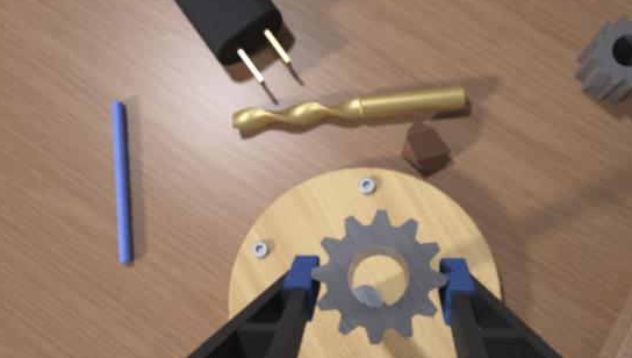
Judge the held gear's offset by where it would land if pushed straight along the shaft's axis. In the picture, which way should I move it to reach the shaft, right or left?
left
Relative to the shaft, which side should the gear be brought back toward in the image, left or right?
Left
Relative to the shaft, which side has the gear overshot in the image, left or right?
Right
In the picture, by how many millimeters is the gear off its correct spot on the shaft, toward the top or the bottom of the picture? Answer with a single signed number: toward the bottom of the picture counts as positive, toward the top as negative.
-5 mm
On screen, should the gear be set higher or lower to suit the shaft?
lower
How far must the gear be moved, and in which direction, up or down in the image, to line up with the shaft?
5 mm down
